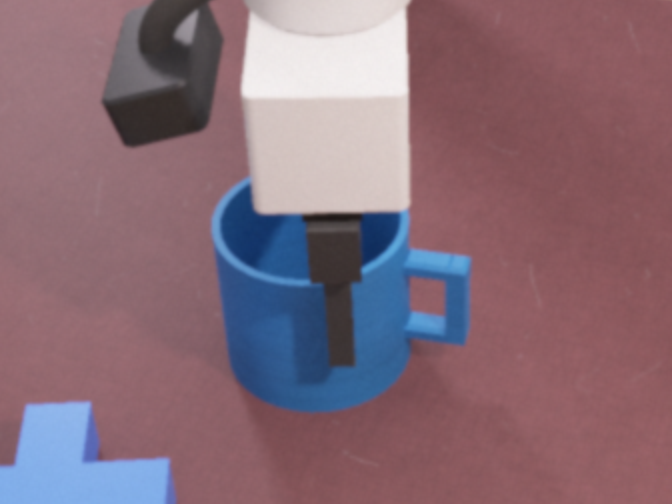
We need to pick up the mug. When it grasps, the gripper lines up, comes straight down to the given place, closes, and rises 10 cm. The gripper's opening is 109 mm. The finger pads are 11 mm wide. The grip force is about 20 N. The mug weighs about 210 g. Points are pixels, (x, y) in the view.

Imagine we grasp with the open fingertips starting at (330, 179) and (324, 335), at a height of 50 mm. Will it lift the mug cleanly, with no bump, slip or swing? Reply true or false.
true
